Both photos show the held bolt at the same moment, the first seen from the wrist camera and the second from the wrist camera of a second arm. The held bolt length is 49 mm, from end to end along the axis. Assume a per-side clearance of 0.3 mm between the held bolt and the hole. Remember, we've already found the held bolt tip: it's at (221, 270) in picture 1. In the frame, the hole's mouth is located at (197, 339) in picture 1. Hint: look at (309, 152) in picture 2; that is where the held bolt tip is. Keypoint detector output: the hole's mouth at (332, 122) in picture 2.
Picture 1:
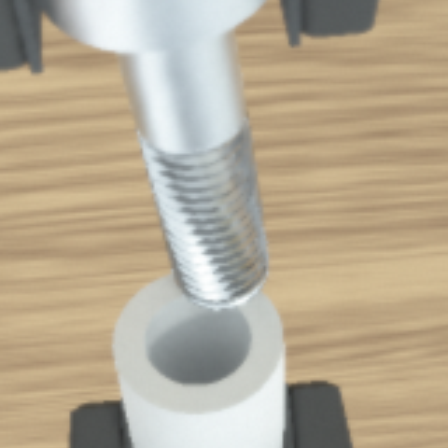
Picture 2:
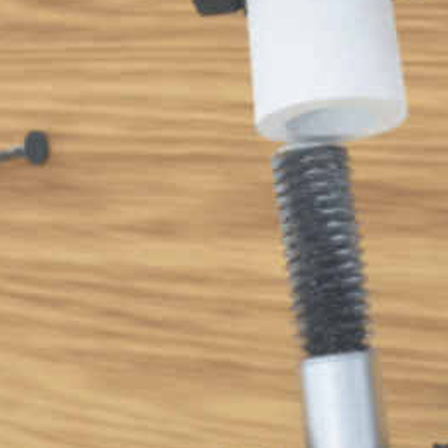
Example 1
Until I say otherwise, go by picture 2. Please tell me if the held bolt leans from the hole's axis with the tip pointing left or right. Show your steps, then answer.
Tip at (309, 152)
30 mm back along its center line: (342, 404)
If it were straight, that would be at (327, 405)
The difference has a component of 15.2 px right
At about 8.79 px/mm, that's 15.2 / 8.79 = 1.7 mm
Its tail end leans asin(1.7 / 30) = 3° that way, so its tip points left
Answer: Left
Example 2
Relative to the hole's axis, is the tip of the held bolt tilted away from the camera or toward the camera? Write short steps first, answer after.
If it were straight, the held bolt would be seen about 75° from end-on
It's seen about 73° from end-on
Its tail end leans 75 - 73 = 2° toward the camera, so its tip points away from the camera
Answer: Away
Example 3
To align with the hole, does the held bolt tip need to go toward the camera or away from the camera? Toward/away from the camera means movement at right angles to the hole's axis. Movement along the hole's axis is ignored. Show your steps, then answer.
Picture 2: tip at (309, 152), hole at (332, 122)
Picture 1: tip at (221, 270), hole at (197, 339)
Let g be the gap along the axis, d the offset away from picture 2's camera, and s the offset to the right in picture 2
s ≈ -2.9 mm
In picture 2 it looks 3.3 mm out along the axis: 0.96 g + 0.29 d + 0.01 s = 3.3
In picture 1 it looks 6.6 mm out along the axis: 0.55 g + 0.84 d + 0.03 s = 6.6
Solving: g = 1.3 mm, d = 7.1 mm
Answer: Toward
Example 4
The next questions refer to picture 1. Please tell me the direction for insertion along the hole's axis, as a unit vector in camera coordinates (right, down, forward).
[0.23, 0.54, 0.81]
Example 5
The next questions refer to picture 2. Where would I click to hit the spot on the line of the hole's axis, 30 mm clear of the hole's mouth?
(353, 396)
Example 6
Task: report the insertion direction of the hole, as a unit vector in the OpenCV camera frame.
[-0.05, -0.97, 0.26]
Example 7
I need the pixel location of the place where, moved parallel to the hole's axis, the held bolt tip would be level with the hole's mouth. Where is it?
(308, 141)
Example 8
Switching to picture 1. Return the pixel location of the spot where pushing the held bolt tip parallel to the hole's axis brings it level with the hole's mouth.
(222, 277)
